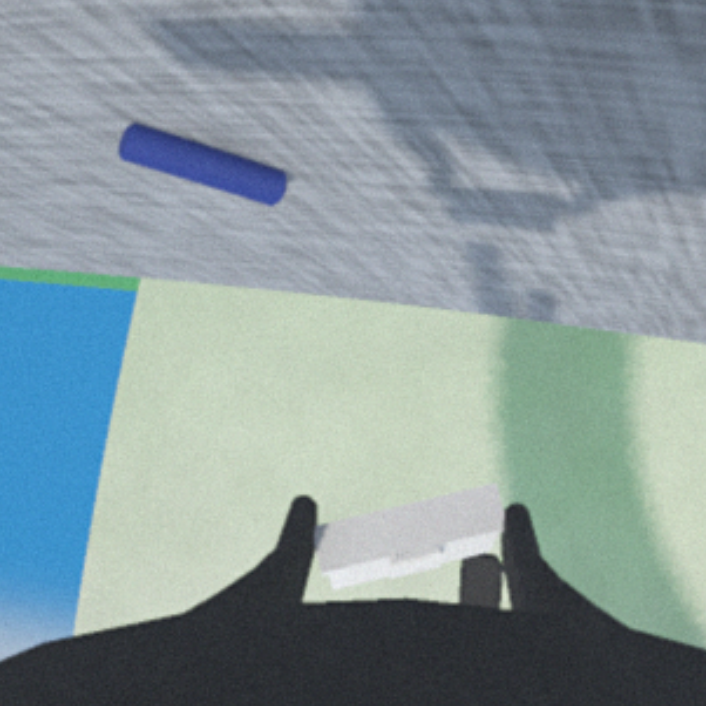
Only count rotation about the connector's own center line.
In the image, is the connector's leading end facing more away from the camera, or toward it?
away
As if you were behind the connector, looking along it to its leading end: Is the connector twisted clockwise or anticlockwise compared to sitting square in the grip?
anticlockwise
